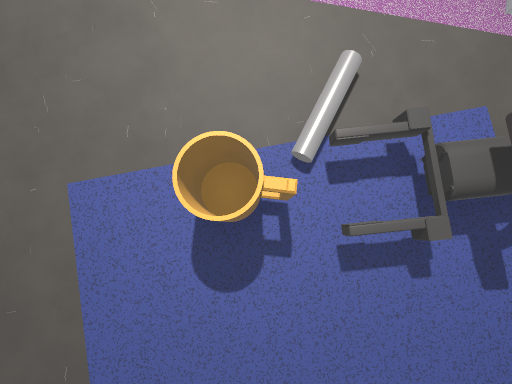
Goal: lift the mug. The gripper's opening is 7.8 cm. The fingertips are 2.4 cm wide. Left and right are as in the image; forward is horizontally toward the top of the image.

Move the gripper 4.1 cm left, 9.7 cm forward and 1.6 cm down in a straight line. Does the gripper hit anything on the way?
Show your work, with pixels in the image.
Path of the gripper's tip: (338, 183) to (291, 93)
Height above the table: 4.4 cm to 2.8 cm
After 5.2 cm, a finger hits the solid steel rod at (334, 93).
Answer: Yes.
